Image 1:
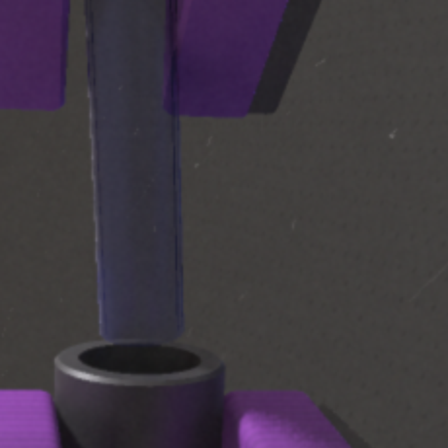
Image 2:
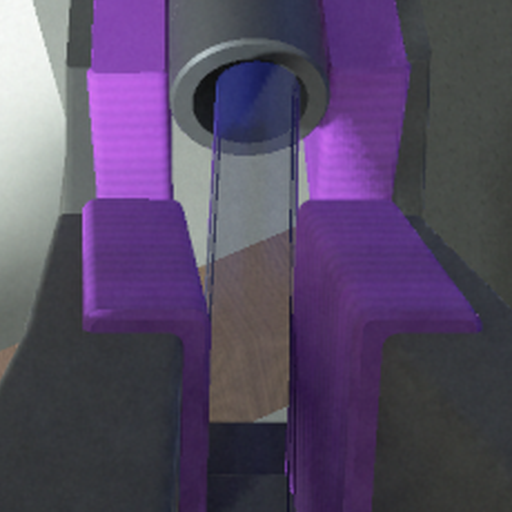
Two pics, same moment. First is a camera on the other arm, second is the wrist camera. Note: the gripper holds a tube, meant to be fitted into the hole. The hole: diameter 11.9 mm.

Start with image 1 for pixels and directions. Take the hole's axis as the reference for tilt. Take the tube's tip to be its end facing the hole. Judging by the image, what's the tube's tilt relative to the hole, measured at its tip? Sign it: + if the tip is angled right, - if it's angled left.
3.4°
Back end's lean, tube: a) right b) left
b
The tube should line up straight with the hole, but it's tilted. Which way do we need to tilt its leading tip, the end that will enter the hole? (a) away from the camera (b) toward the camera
b
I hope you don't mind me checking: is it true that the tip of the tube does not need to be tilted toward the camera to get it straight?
No
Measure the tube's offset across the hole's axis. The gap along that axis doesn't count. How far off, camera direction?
4 mm too far from the camera.
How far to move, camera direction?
4 mm toward the camera.
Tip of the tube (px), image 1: (141, 331)
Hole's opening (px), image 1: (139, 358)
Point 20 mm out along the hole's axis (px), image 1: (145, 150)
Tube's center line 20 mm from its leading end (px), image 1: (135, 132)
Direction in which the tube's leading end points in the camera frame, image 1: [0.08, 0.93, 0.36]
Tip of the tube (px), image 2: (257, 88)
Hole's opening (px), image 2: (249, 102)
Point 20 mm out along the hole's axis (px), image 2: (260, 249)
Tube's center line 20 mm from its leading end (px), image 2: (252, 256)
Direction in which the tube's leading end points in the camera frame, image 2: [0.10, -0.79, 0.60]
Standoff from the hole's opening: 2 mm
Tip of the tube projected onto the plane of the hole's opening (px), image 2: (256, 76)
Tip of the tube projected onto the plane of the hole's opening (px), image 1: (141, 349)
